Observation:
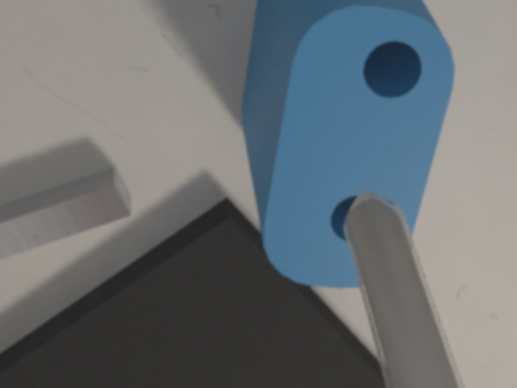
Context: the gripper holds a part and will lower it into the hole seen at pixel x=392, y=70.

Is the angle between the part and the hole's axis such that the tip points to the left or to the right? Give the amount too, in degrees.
Right, 0.8°
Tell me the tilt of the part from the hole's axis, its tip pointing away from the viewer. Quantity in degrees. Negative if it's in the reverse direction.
-1.2
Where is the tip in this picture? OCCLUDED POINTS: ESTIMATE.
(365, 195)
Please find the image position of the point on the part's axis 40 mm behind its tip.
(417, 362)
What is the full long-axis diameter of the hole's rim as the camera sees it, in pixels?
60 px
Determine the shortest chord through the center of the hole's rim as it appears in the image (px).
55 px
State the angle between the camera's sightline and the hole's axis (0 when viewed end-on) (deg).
26.0°
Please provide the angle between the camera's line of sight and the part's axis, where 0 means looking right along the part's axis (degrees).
32.8°
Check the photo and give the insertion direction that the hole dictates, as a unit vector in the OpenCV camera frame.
[-0.23, -0.64, 0.73]
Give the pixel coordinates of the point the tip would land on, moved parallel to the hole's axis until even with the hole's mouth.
(328, 86)
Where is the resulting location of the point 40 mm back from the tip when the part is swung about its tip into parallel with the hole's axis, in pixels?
(419, 356)
